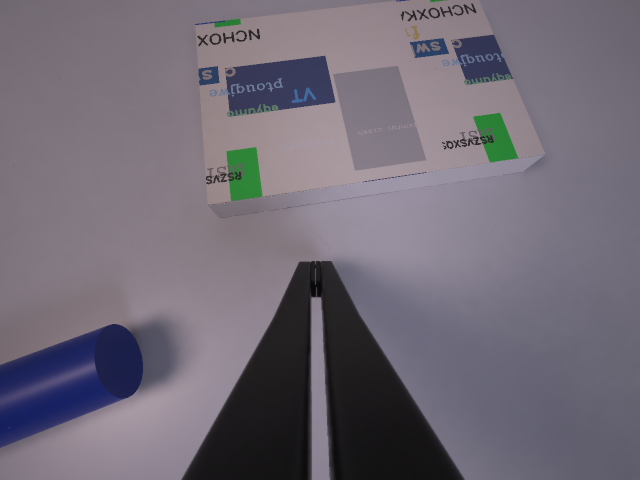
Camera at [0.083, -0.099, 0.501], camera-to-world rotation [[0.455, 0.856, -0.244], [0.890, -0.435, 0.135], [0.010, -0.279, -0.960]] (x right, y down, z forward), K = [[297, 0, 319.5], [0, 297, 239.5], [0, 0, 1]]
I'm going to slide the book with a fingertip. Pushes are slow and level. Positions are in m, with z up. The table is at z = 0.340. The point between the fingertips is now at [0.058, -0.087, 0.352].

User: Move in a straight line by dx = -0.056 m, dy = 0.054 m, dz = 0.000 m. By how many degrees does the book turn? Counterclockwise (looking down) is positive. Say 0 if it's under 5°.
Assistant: 0

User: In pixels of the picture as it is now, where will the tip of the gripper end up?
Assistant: [354, 142]
